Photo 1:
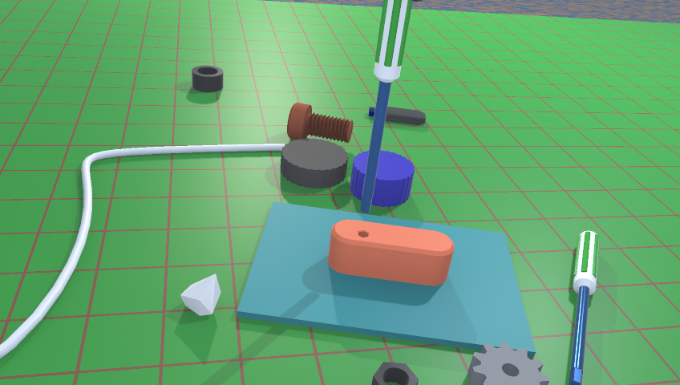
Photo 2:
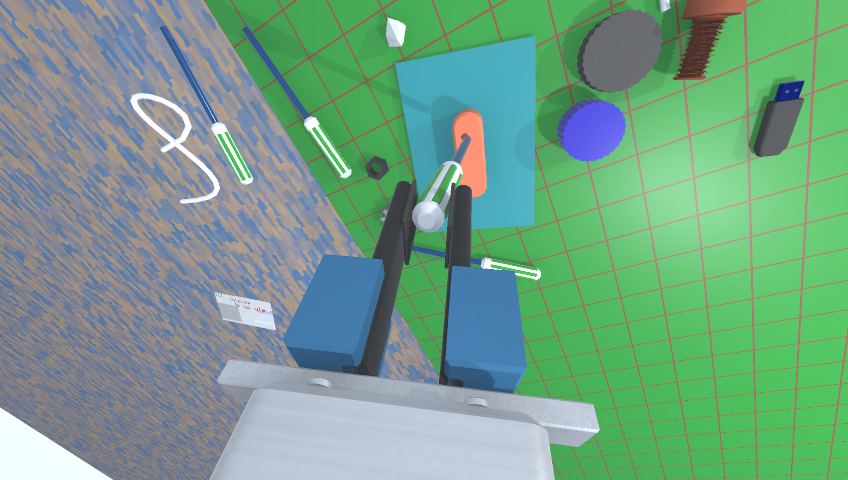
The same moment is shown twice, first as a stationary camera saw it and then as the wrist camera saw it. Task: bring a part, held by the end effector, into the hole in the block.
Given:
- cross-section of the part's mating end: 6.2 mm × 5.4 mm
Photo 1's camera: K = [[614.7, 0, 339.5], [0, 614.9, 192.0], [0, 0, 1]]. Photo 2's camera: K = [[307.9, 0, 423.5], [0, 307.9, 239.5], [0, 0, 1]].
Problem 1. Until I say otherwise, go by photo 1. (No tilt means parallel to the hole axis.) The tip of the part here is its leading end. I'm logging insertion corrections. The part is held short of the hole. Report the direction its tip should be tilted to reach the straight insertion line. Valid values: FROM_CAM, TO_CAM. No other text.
TO_CAM

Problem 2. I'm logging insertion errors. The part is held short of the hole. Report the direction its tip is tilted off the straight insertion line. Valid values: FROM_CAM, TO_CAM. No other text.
FROM_CAM

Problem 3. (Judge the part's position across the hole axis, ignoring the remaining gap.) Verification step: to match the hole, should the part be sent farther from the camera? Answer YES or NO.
NO

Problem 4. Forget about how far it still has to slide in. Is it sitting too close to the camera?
No

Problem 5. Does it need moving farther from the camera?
No.

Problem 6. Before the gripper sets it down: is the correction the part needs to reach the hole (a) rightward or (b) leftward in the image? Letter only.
a
